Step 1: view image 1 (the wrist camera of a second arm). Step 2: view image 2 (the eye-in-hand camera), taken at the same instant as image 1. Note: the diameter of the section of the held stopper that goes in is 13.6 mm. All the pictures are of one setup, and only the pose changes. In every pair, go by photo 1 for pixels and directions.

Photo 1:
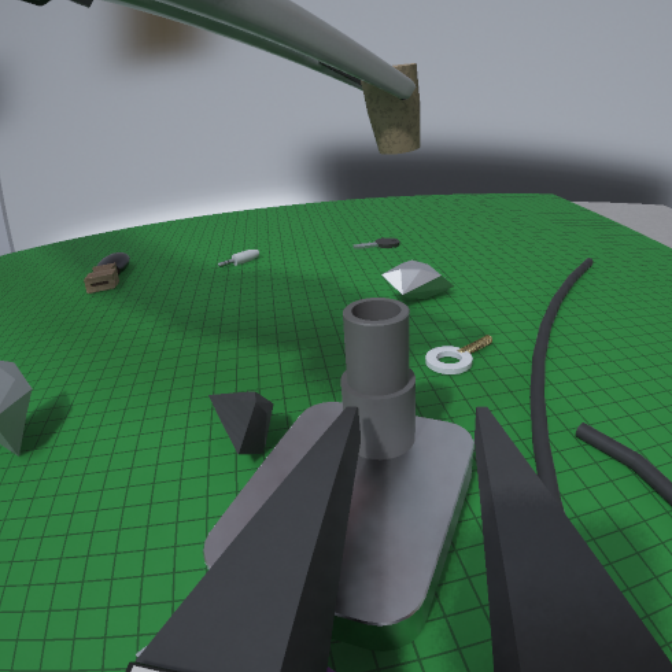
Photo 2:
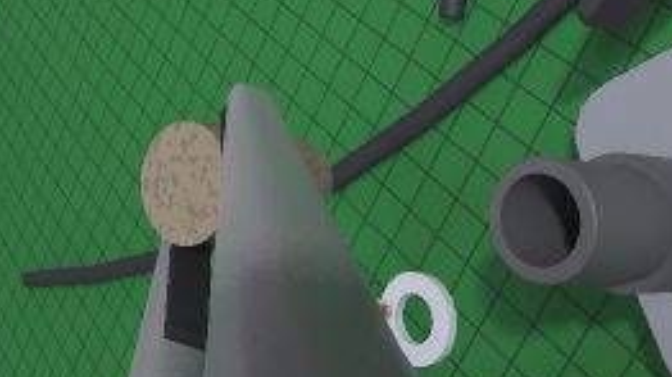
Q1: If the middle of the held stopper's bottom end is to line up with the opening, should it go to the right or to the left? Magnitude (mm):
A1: left, 7 mm

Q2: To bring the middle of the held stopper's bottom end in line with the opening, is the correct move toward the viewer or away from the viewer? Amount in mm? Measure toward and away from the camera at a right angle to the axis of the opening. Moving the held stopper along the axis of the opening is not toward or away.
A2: toward, 1 mm
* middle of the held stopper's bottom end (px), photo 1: (399, 149)
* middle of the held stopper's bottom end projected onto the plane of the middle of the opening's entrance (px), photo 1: (399, 307)
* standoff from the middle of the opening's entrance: 46 mm

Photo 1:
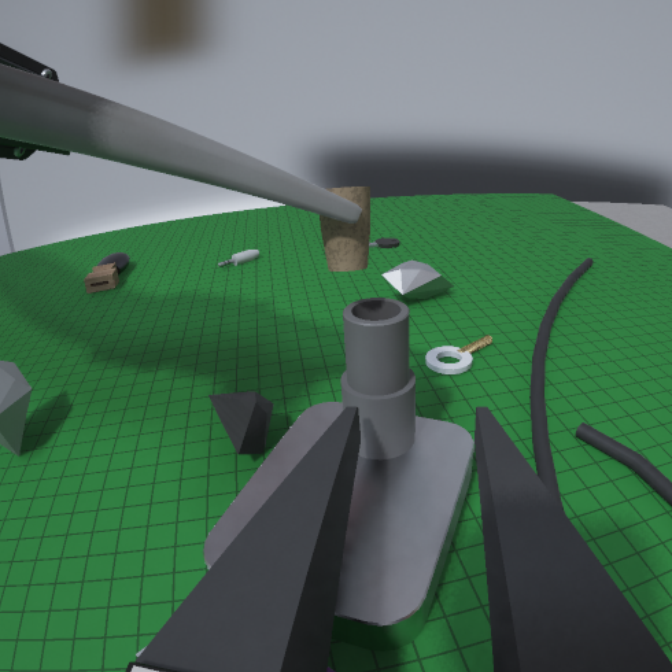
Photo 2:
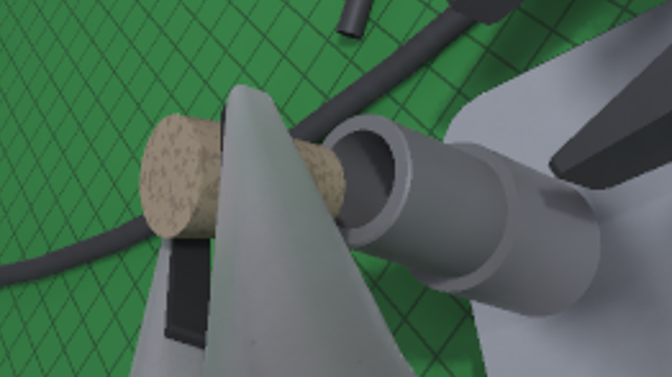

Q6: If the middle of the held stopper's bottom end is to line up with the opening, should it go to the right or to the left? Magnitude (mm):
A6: right, 8 mm

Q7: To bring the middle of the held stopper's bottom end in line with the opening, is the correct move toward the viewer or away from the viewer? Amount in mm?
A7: away, 1 mm
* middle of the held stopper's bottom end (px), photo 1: (348, 268)
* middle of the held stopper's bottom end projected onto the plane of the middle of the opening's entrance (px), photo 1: (350, 312)
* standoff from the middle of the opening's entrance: 13 mm

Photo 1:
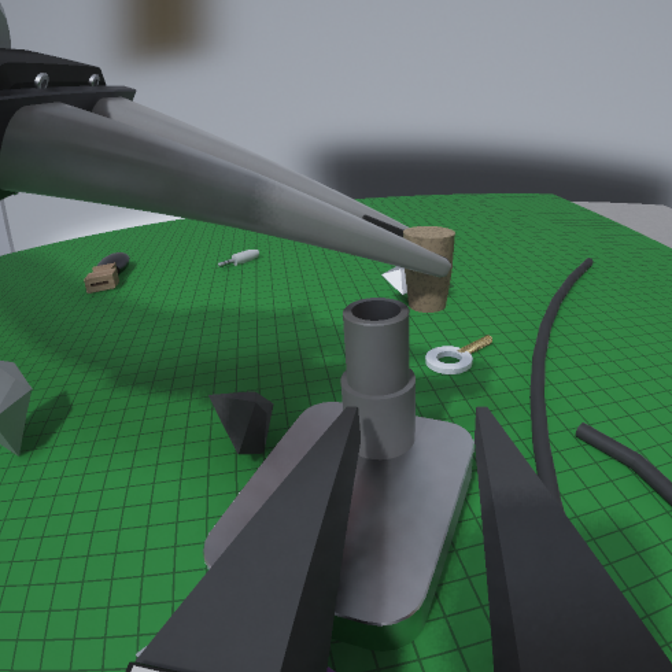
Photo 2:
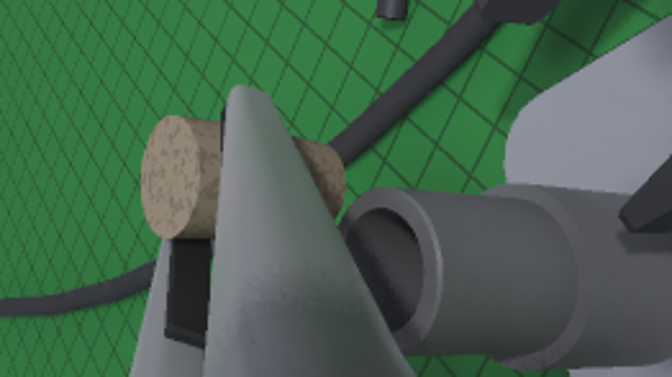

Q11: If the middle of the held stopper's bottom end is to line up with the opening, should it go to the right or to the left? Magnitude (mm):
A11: left, 15 mm

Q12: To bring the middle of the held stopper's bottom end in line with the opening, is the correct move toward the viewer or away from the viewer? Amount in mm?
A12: toward, 2 mm
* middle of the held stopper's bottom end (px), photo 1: (427, 305)
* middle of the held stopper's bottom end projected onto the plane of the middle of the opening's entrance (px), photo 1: (427, 306)
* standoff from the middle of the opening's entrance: 0 mm
